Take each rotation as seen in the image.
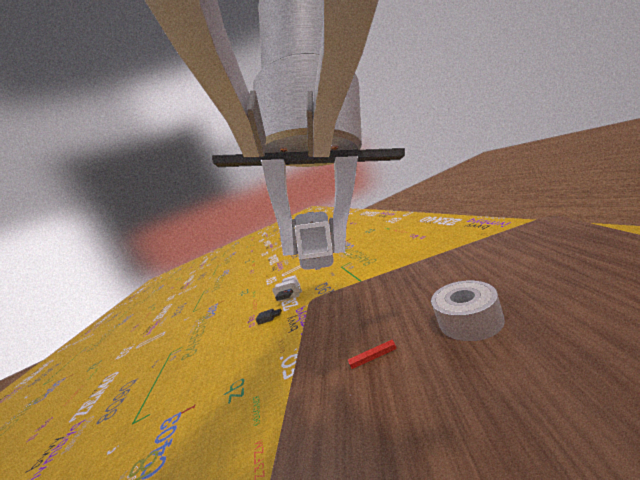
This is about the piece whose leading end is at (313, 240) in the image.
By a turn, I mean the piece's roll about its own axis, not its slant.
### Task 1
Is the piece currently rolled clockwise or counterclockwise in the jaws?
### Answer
Counterclockwise
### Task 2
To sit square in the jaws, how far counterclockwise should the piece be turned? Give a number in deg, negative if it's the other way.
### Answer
-5
